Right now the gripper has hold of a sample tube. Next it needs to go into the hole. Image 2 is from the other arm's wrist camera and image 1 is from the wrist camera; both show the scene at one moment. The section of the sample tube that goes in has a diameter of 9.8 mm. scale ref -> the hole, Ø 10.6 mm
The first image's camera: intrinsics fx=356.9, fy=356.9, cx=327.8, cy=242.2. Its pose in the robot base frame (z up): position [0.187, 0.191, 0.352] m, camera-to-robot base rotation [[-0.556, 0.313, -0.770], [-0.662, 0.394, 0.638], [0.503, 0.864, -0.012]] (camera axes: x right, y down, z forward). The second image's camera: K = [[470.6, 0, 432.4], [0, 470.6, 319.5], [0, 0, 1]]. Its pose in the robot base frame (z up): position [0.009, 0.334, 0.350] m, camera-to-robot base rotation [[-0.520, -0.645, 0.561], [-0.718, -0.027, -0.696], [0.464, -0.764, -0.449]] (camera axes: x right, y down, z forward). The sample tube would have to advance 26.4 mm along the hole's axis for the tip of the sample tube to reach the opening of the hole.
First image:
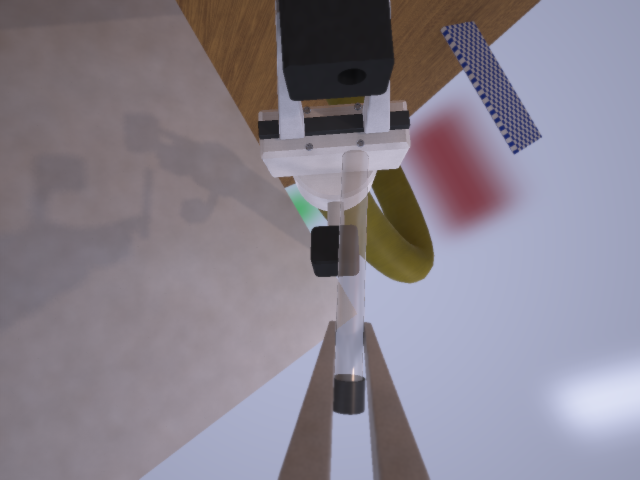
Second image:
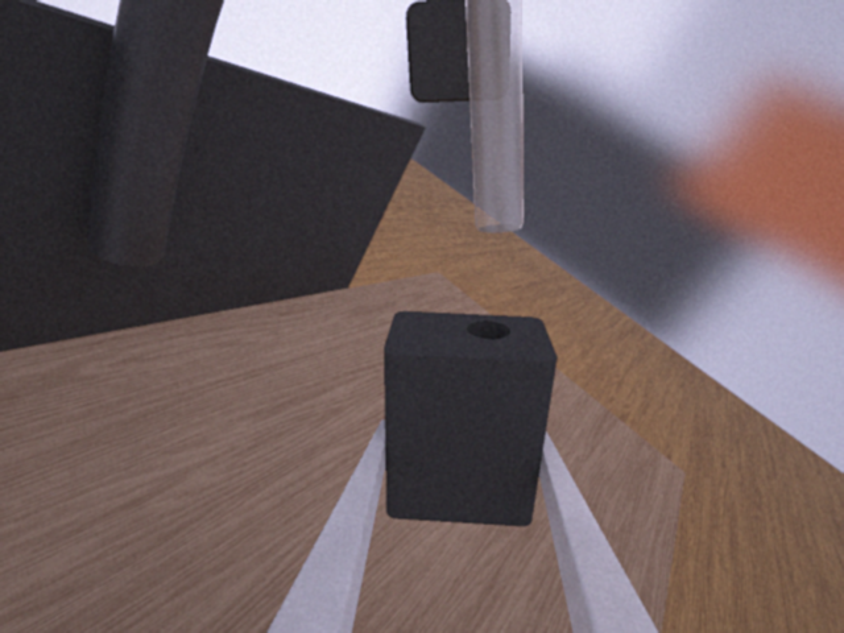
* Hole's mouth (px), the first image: x=351, y=77
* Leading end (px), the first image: x=355, y=154
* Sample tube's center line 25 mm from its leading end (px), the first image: x=353, y=220
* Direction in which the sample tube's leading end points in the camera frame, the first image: [0.04, -0.99, 0.13]
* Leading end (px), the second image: x=499, y=228
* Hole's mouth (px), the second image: x=488, y=329
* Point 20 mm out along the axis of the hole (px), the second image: x=495, y=249
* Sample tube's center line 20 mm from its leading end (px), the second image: x=496, y=124
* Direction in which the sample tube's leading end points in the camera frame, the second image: [0.08, 0.93, 0.36]
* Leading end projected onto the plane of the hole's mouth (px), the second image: x=489, y=342
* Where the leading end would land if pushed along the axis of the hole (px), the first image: x=350, y=86
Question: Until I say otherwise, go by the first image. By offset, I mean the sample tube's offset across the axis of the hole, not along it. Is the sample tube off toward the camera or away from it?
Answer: away
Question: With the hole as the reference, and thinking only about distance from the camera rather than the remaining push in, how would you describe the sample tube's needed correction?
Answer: Closer to the camera
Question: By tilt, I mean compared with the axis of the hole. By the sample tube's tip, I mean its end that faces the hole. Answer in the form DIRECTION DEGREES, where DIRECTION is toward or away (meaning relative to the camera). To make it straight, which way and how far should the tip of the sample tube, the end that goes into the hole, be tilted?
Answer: toward 3
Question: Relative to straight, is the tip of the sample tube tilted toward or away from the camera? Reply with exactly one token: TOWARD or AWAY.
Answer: AWAY
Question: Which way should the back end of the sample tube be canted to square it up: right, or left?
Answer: It should be canted right.
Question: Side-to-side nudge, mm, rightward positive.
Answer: 1 mm
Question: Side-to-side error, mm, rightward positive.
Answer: -1 mm
